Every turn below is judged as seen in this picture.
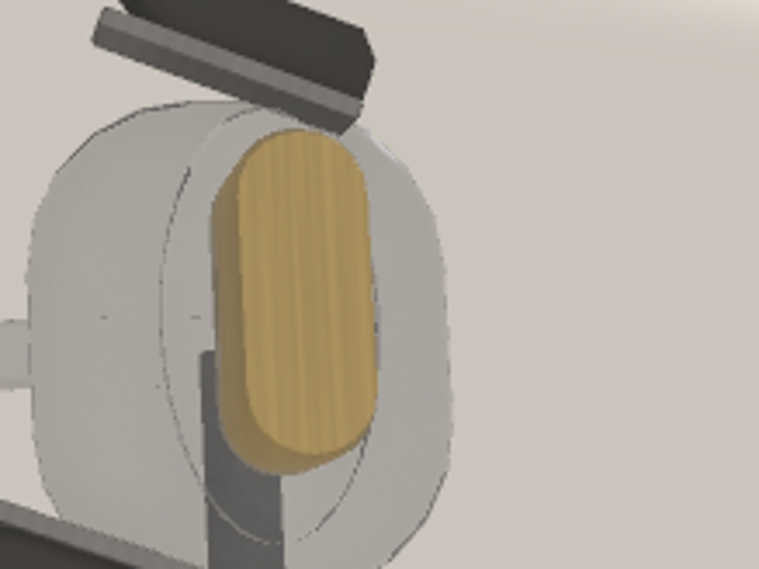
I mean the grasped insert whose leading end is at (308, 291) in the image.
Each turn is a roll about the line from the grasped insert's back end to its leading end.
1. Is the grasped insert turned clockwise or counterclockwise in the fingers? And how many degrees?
Counterclockwise, 21°
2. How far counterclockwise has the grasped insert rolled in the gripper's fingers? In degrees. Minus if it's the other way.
21
